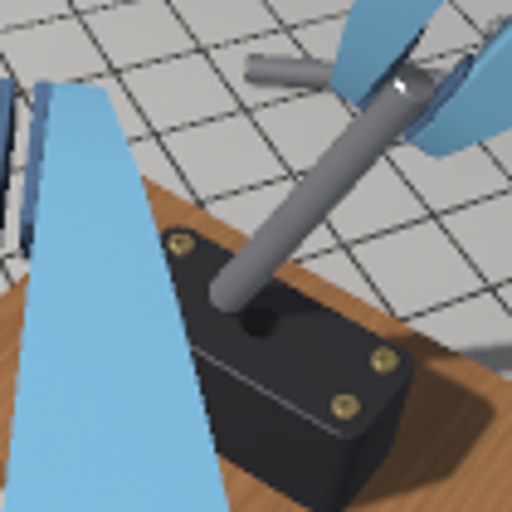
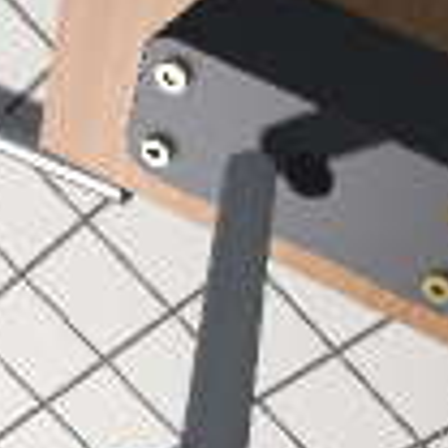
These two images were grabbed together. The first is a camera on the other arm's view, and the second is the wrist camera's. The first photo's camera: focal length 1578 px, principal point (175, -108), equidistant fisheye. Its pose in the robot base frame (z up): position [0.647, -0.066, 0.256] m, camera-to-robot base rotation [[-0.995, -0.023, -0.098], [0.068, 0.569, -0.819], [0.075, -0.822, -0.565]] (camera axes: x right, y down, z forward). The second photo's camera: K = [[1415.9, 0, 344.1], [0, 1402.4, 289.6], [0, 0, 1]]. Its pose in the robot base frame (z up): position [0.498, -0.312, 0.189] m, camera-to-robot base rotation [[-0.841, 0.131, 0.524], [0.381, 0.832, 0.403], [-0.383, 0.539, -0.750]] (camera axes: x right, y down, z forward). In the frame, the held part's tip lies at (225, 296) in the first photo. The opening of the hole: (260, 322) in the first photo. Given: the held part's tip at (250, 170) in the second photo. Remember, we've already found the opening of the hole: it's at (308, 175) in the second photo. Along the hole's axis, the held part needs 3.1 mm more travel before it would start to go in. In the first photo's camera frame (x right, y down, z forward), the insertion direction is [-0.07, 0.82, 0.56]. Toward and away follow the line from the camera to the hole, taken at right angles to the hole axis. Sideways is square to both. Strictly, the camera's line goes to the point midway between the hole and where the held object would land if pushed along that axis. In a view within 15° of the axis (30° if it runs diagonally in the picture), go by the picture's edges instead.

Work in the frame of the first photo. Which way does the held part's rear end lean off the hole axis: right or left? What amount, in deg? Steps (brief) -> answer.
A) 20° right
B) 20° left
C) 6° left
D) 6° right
Leading end at (225, 296)
50 mm back along its center line: (357, 149)
If it were straight, that would be at (255, 91)
The difference has a component of 108.9 px right
At about 6.28 px/mm, that's 108.9 / 6.28 = 17.3 mm
Its rear end leans asin(17.3 / 50) = 20° that way, so its leading end points left
Final answer: A
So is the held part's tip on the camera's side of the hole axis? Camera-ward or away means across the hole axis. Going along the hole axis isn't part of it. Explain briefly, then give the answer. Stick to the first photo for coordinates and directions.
The first photo: leading end at (225, 296), hole at (260, 322)
The second photo: leading end at (250, 170), hole at (308, 175)
Let g be the gap along the axis, d the offset away from the first photo's camera, and s the offset to the right in the first photo
s ≈ -7.0 mm
In the first photo it looks 3.6 mm out along the axis: 0.65 g + 0.76 d + 0.01 s = 3.6
In the second photo it looks 4.7 mm out along the axis: 0.62 g - 0.54 d - 0.56 s = 4.7
Solving: g = 3.1 mm, d = 2.2 mm
Final answer: no
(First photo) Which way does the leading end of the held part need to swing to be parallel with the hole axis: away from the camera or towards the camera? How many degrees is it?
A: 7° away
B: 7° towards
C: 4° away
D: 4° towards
B
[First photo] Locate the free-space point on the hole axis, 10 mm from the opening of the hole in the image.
(267, 286)
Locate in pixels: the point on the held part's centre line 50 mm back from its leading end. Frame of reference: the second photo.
(217, 421)
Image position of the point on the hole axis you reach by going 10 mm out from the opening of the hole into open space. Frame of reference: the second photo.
(278, 210)
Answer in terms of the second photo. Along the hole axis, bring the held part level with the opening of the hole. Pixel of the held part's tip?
(260, 160)
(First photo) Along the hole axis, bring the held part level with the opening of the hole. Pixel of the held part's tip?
(224, 307)
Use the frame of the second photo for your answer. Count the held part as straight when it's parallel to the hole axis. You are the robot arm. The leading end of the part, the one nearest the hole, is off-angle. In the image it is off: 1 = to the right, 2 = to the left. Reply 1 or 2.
2
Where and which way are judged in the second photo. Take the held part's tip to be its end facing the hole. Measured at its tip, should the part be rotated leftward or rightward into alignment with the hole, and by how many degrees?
Rightward, 19°
